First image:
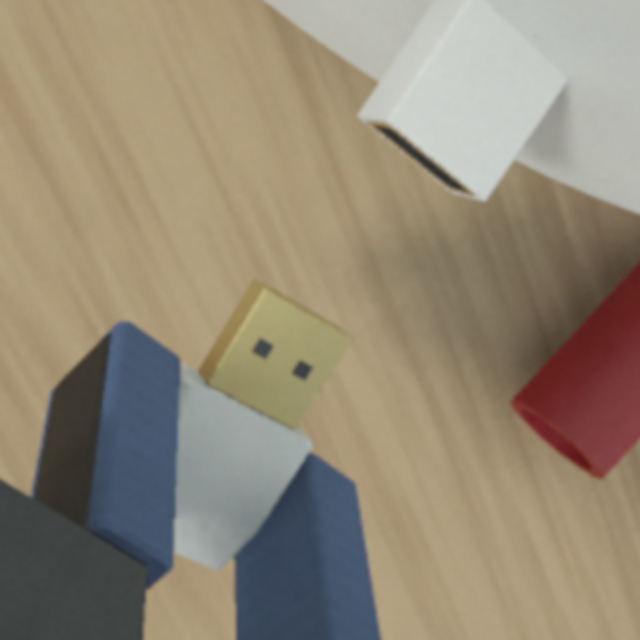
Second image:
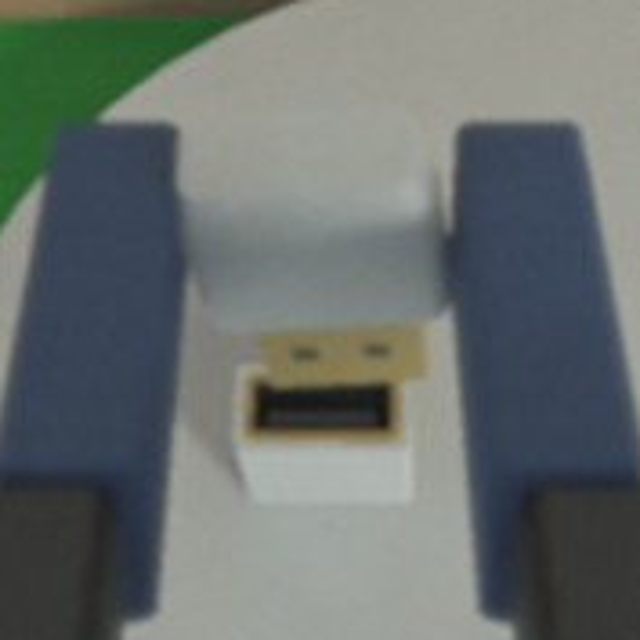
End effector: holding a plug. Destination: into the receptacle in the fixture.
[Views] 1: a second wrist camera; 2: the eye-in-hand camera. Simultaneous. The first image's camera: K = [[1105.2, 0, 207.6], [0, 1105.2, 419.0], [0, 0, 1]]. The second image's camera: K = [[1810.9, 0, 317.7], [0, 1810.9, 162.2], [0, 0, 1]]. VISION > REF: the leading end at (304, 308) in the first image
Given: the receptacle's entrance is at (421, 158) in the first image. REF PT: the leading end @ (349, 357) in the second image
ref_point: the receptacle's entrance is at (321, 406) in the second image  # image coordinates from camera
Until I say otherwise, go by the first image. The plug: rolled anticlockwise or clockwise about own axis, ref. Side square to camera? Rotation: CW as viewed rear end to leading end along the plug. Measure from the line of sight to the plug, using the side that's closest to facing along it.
Clockwise

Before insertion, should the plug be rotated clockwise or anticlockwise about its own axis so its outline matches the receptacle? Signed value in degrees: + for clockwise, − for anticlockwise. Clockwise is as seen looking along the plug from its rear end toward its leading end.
1

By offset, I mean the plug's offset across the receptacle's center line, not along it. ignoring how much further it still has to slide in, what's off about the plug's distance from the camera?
it's too close

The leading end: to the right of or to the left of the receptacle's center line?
Left

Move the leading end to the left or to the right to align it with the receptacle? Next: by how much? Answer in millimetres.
Right, 1.5 mm

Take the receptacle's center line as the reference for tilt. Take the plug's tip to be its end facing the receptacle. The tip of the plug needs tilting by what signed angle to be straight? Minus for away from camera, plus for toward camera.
-5°

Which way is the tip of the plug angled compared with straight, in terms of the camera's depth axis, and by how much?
Toward the camera, 5°

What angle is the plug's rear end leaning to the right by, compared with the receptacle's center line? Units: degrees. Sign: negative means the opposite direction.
2

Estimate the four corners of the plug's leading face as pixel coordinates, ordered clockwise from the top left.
(253, 276), (340, 327), (355, 339), (265, 287)

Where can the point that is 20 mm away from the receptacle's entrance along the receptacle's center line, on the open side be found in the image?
(318, 311)

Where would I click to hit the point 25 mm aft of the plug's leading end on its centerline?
(185, 499)

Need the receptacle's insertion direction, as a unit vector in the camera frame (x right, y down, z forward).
[0.55, -0.83, -0.10]

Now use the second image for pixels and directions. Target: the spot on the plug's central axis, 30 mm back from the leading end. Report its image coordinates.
(295, 152)

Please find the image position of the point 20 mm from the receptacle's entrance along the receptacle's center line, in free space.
(307, 318)

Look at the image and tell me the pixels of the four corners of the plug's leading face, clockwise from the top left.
(273, 335), (427, 327), (428, 381), (271, 388)

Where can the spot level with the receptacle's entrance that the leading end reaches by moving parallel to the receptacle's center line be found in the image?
(359, 446)

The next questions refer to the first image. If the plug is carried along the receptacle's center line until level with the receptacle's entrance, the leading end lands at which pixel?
(414, 143)

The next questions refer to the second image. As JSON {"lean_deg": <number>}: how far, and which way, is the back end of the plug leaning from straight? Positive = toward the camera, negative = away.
{"lean_deg": -4}

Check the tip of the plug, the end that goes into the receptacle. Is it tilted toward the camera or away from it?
Toward the camera

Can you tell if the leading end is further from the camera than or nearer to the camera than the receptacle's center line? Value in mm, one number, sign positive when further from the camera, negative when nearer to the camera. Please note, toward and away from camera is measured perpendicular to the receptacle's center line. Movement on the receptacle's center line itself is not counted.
-4.0
